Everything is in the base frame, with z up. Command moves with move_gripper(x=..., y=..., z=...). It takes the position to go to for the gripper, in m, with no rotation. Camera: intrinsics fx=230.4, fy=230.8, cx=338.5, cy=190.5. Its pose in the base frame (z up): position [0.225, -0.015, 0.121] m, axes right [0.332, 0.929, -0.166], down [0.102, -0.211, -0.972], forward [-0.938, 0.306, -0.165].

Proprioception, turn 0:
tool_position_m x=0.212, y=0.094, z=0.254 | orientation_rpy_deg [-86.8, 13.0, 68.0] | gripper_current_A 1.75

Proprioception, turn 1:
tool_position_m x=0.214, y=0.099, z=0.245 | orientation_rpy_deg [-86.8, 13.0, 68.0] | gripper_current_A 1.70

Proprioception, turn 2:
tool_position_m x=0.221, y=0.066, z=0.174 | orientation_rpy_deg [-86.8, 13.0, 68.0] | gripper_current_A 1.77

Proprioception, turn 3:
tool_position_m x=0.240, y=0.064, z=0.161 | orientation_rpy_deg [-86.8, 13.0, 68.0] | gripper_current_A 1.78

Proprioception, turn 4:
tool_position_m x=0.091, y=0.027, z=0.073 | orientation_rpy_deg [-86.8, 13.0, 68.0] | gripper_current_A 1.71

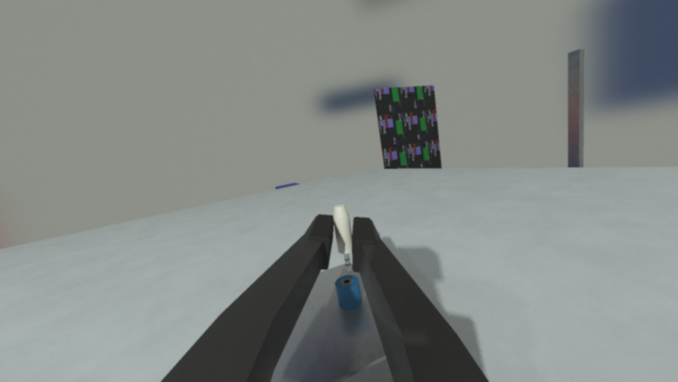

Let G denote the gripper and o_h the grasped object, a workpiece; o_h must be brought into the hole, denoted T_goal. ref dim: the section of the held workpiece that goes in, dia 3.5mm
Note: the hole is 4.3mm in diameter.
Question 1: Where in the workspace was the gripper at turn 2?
x=0.221, y=0.066, z=0.174
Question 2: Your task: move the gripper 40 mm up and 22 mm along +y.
move_gripper(x=0.091, y=0.049, z=0.113)
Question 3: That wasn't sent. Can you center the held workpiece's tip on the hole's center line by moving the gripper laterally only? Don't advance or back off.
move_gripper(x=0.090, y=0.025, z=0.073)
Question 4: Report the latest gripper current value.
1.71 A
